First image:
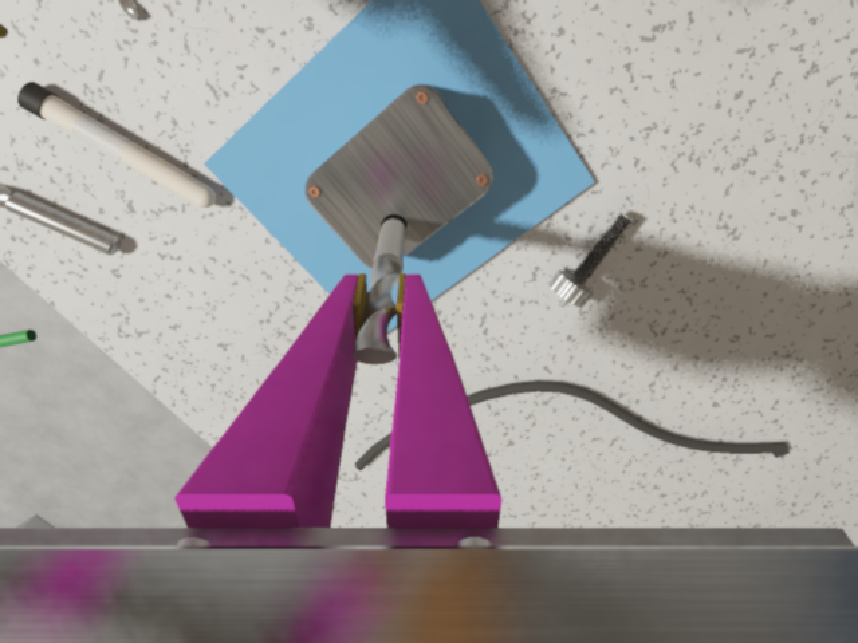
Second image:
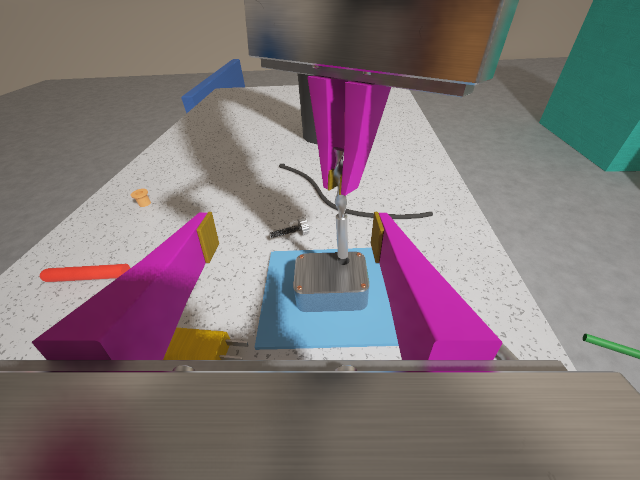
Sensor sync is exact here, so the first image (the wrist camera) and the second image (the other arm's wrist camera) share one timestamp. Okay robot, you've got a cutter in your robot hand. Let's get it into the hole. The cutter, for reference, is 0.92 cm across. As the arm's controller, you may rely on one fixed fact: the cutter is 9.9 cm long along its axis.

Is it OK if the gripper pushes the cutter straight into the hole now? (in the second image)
Yes. It's lined up and straight, so push it straight in.
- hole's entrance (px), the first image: (394, 227)
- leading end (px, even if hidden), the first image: (393, 230)
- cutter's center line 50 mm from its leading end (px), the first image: (386, 274)
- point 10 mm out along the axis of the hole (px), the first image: (392, 235)
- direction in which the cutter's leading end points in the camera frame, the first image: [-0.03, -0.42, 0.91]
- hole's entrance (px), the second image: (343, 260)
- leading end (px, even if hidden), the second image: (343, 255)
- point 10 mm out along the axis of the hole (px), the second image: (343, 252)
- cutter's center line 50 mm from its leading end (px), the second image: (341, 209)
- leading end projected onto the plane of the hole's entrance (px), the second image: (343, 260)
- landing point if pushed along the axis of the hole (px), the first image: (394, 226)
